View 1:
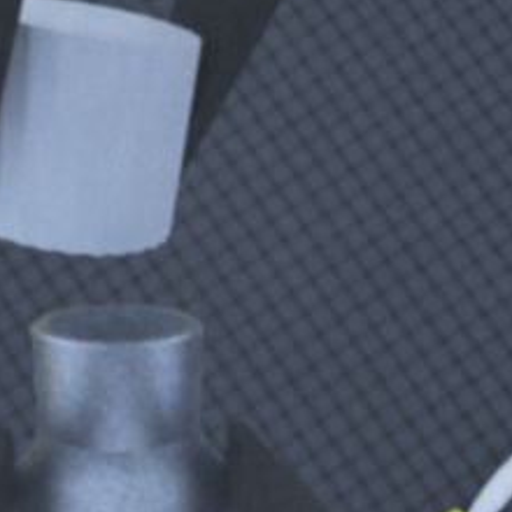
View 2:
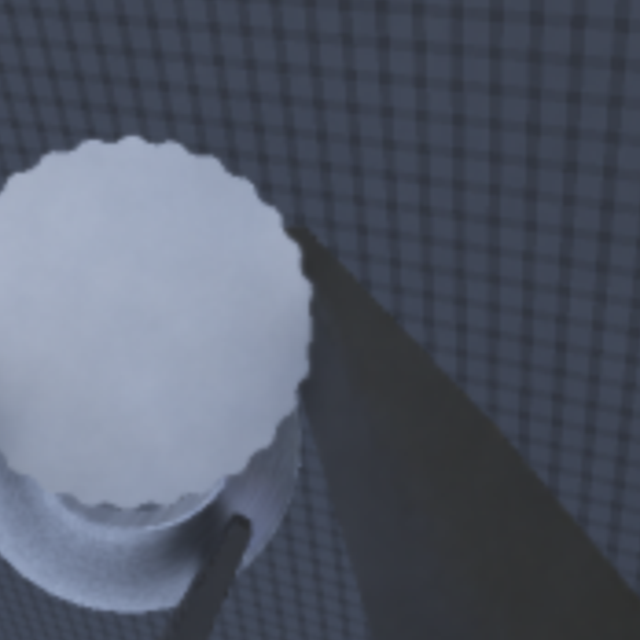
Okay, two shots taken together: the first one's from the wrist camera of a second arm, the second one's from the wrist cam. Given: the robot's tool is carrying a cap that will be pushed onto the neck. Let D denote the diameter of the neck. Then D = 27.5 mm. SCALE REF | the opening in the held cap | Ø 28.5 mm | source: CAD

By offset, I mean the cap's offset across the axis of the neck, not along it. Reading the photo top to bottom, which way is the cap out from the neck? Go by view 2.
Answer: Toward the top
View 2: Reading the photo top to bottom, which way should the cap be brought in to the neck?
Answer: Toward the bottom
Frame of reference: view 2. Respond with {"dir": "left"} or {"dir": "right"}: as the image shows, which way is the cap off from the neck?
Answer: {"dir": "left"}
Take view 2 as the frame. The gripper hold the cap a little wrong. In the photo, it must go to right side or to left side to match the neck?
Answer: Right side
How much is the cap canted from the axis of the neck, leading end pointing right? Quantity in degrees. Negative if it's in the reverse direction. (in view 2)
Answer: -1
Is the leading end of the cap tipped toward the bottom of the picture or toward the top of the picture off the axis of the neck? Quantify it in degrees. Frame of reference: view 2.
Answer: up, 14°
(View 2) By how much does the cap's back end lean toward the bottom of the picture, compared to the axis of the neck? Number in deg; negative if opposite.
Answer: 14
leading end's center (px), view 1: (66,214)
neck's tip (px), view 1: (117,322)
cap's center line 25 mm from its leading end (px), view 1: (81,40)
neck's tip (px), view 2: (134,421)
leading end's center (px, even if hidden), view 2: (121,304)
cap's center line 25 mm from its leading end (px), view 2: (128,324)
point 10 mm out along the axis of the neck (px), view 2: (135,414)
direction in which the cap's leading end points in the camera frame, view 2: [-0.08, -0.16, 0.98]
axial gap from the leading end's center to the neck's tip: 15 mm
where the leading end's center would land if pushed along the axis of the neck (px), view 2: (121,325)
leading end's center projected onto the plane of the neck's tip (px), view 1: (71,309)
